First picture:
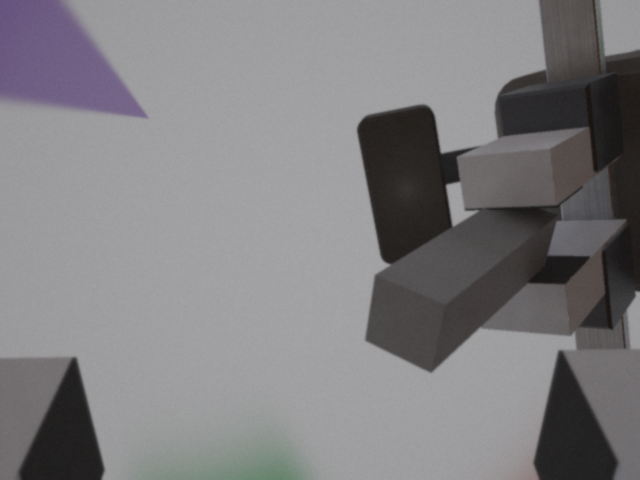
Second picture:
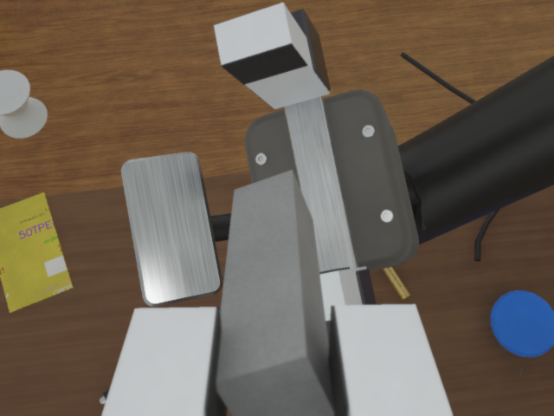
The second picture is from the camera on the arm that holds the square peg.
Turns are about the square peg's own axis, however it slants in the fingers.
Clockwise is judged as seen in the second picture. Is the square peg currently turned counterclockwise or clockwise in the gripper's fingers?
Counterclockwise

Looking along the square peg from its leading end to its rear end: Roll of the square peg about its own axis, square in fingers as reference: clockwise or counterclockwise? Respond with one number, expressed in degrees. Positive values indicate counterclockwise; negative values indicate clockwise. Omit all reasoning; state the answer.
-20

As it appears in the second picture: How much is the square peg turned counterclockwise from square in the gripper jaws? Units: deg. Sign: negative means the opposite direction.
20

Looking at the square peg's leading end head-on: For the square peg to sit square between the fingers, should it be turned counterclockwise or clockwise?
Counterclockwise
